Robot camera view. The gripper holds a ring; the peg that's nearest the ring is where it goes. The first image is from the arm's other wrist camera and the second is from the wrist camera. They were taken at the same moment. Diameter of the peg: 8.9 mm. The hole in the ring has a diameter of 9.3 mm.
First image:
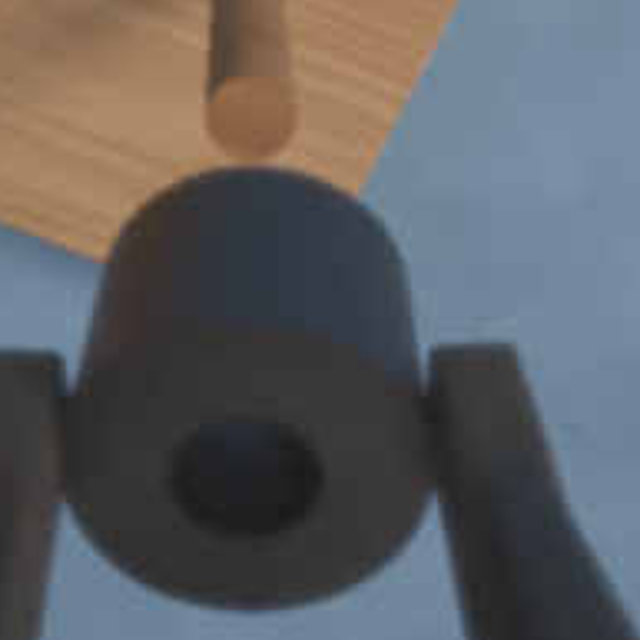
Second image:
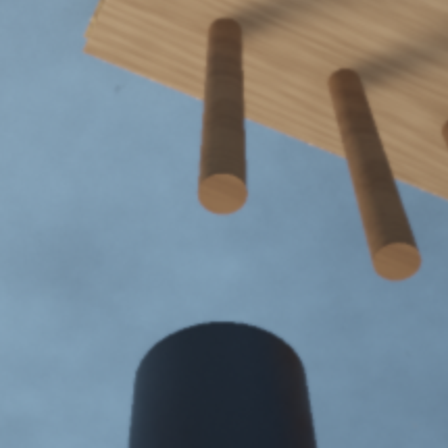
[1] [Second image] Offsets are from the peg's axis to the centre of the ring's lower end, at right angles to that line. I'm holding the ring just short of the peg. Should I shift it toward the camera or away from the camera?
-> I should shift it toward the camera.
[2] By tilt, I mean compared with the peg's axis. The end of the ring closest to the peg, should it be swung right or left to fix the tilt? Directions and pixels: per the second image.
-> It should be swung right.
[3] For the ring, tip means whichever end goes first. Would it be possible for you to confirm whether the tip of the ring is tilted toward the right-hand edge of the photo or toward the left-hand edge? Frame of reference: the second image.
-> It is tilted toward the left-hand edge.
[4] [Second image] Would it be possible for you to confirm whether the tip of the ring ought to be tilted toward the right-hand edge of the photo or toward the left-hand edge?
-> It ought to be tilted toward the right-hand edge.
